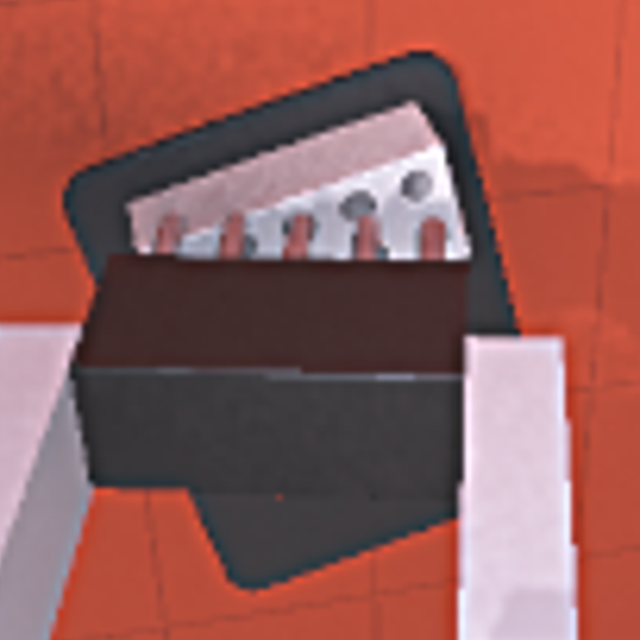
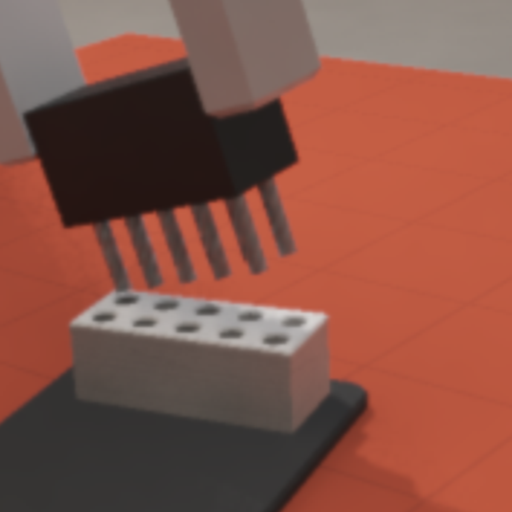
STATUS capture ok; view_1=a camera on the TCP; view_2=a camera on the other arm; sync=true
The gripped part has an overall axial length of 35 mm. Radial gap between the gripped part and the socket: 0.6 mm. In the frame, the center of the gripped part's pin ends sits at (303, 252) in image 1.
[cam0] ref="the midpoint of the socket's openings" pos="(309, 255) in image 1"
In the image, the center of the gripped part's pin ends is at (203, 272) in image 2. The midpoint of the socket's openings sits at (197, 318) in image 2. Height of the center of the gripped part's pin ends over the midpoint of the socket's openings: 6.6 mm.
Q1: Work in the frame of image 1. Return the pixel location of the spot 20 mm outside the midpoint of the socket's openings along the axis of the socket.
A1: (340, 337)

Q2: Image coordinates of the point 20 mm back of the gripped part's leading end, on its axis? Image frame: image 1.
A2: (284, 351)

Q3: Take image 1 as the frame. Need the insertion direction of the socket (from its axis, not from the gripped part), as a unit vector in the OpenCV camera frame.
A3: [-0.27, -0.54, 0.80]

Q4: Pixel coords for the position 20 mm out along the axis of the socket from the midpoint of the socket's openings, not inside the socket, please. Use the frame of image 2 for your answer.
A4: (191, 205)

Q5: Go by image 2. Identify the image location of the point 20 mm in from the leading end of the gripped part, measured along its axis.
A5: (165, 160)

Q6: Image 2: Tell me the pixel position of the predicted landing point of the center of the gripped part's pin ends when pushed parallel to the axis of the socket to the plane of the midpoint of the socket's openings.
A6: (205, 308)

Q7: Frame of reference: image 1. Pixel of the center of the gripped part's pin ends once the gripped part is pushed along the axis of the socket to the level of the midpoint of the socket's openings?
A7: (294, 227)

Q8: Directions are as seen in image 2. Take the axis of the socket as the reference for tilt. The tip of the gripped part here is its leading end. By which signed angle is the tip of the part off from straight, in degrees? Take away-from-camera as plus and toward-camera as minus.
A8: -8.1°

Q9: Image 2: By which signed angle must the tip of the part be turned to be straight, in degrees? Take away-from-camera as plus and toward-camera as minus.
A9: +8.1°

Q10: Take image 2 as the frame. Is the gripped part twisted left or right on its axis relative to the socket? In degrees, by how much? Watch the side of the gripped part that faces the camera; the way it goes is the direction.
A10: 13.7° left

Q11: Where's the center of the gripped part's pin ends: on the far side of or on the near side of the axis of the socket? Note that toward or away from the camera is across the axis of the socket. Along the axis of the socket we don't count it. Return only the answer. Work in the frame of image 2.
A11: far side

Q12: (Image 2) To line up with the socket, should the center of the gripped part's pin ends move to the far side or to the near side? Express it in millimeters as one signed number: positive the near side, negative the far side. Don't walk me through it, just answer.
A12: 4.4

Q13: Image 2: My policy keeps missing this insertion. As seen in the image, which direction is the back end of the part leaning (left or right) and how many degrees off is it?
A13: Left, 15.6 degrees

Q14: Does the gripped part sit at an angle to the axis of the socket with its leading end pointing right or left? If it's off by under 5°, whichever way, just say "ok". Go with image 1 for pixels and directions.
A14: right

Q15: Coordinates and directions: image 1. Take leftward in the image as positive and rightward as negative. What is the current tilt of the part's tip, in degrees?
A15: -17.5°
